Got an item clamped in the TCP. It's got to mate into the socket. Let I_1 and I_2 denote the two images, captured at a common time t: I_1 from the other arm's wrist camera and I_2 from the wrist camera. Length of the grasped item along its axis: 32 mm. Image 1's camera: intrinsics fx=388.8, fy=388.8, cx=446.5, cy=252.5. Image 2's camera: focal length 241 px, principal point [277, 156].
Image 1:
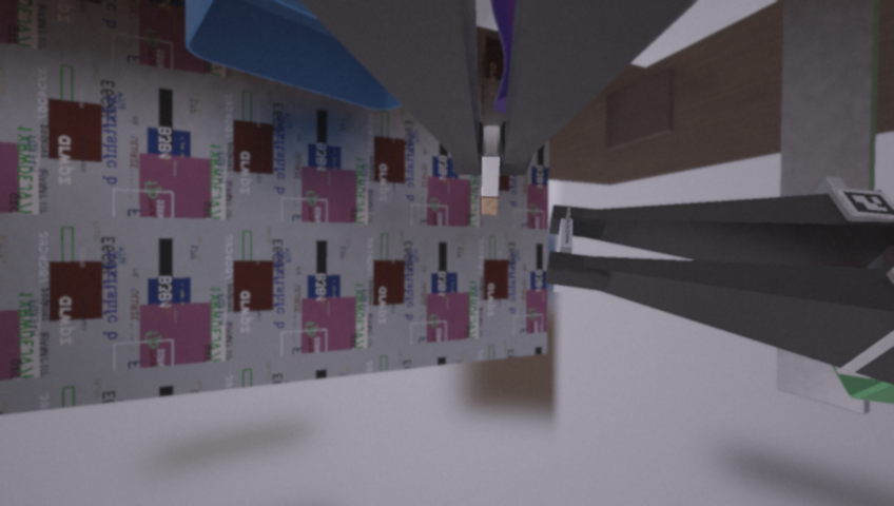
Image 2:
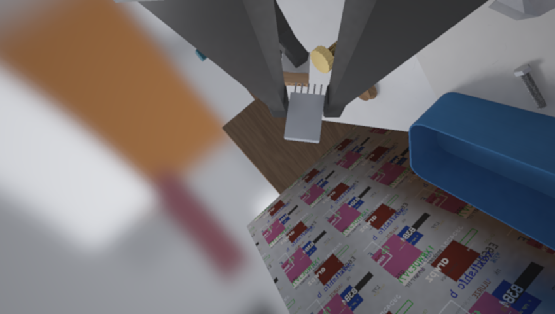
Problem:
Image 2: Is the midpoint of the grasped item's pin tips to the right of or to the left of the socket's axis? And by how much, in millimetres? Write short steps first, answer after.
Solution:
Tip at [308, 83], socket at [294, 84]
Gap along the axis ≈ 13.5 mm
Pushed straight in, it lands at [309, 61]
Its miss has a component of 14.1 px to the right
Scale that way ≈ 1.61 px/mm
Offset = 14.1 / 1.61 = 8.8 mm
Final answer: Right, 8.8 mm
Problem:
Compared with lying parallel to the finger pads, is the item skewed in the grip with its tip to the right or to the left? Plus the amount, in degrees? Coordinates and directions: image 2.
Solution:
Right, 5°
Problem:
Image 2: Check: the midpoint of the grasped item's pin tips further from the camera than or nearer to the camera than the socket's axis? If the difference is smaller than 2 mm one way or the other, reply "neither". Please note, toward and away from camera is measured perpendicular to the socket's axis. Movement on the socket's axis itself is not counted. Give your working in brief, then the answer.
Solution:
Image 2: tip at [308, 83], socket at [294, 84]
Image 1: tip at [568, 218], socket at [489, 198]
Let g be the gap along the axis, d the offset away from image 2's camera, and s the offset to the right in image 2
s ≈ 8.8 mm
In image 2 it looks -0.7 mm out along the axis: 0.91 g + 0.42 d - 0.01 s = -0.7
In image 1 it looks 31.2 mm across the axis (right is positive): -1.0 d + 0.1 s = 31.2
Solving: g = 13.3 mm, d = -30.3 mm
Final answer: Nearer
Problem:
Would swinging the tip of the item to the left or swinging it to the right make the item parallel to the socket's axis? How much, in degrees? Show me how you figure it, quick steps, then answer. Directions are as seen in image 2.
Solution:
Tip at [308, 83]
30 mm back along its center line: [302, 136]
If it were straight, that would be at [306, 136]
The difference has a component of 4.2 px to the left
At about 1.88 px/mm, that's 4.2 / 1.88 = 2.2 mm
Its back end leans asin(2.2 / 30) = 4° that way, so its tip points to the right
Final answer: Left, 4°
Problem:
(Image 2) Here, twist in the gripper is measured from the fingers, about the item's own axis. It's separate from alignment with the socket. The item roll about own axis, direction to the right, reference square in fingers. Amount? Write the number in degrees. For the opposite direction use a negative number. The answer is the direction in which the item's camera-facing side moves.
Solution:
0
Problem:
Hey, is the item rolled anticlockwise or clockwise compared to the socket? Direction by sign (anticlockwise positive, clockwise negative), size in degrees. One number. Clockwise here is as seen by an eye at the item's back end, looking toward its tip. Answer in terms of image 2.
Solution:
+8
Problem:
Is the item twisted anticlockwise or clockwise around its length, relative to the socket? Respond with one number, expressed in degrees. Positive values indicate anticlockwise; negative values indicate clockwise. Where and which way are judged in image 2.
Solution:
+8
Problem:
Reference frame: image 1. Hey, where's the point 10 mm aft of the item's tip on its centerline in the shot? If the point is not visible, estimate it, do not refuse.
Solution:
[565, 238]
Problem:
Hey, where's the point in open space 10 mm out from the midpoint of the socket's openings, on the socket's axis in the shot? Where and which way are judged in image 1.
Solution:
[489, 219]
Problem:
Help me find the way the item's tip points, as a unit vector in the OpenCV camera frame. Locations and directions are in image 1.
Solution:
[-0.07, -0.76, -0.64]
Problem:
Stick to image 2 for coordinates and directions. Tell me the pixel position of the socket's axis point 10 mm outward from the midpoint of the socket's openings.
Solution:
[293, 98]
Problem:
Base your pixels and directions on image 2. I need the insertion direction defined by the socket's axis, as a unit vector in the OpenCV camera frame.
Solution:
[0.06, -0.99, 0.14]
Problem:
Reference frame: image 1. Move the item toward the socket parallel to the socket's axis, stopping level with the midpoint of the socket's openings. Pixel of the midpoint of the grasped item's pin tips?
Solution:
[575, 190]
